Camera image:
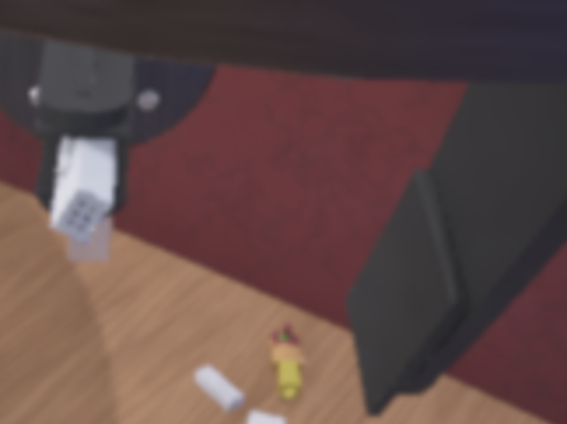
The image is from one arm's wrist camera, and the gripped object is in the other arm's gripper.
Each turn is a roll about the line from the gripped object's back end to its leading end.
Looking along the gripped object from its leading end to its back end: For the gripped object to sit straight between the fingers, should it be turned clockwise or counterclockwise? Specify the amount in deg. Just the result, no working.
counterclockwise, 29°
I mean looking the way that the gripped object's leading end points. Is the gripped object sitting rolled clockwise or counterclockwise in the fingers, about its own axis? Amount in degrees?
counterclockwise, 29°
